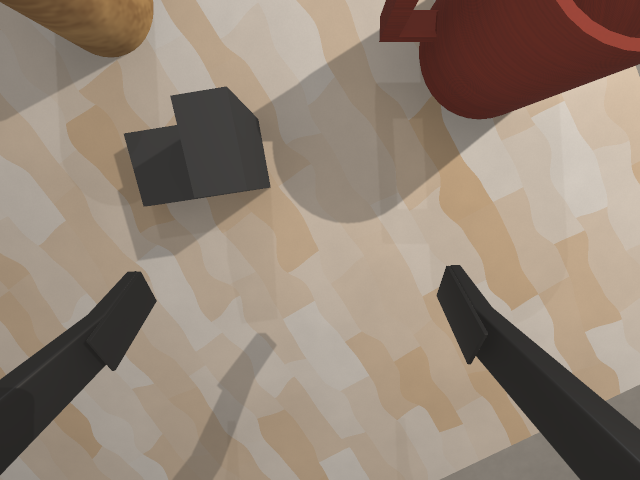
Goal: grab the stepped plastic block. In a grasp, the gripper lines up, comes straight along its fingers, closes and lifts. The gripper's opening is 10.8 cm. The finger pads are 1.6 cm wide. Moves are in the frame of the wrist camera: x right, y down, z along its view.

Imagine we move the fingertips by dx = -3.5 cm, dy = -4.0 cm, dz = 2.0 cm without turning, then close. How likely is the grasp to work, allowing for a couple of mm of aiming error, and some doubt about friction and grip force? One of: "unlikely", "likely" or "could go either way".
could go either way

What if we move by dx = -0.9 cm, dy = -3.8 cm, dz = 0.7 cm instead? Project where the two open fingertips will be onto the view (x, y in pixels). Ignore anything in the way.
(137, 186) and (410, 181)

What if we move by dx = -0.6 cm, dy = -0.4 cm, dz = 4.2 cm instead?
(187, 266) and (395, 262)
